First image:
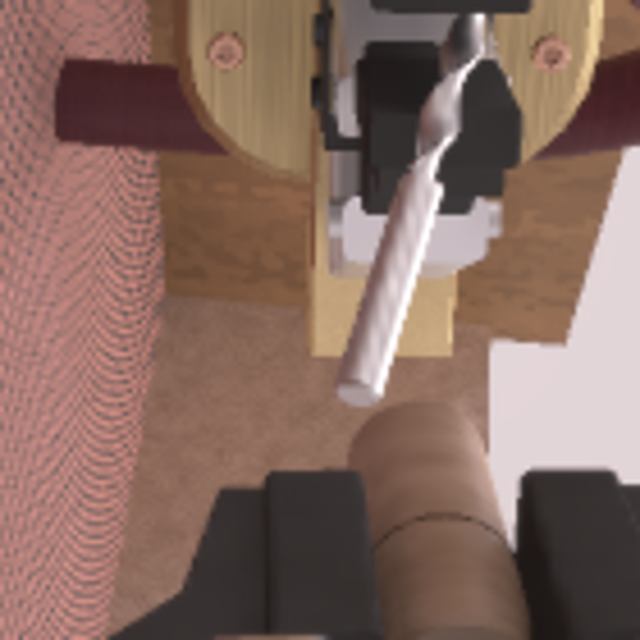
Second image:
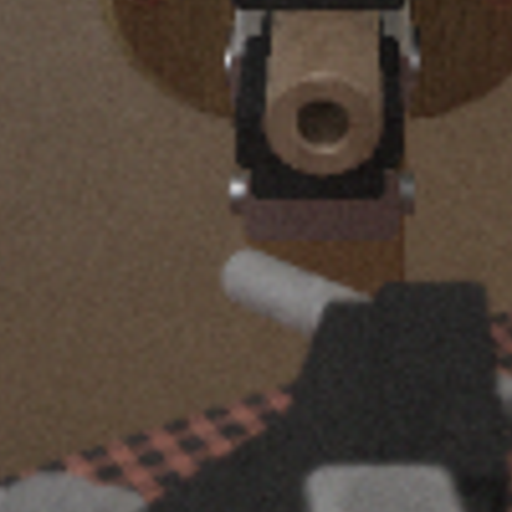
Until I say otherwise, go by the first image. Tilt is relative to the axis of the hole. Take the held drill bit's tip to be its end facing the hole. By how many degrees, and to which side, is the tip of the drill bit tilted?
22.7° to the left
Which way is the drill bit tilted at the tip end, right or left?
Left
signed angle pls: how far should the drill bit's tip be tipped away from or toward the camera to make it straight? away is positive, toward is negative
-26.9°
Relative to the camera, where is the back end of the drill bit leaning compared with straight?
Toward the camera
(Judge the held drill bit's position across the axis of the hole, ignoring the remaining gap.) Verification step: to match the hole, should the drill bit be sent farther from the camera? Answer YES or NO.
NO
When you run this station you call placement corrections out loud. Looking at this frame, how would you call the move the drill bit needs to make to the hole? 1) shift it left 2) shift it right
2
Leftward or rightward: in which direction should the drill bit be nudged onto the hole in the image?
Rightward
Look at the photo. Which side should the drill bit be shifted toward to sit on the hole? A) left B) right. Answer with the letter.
B
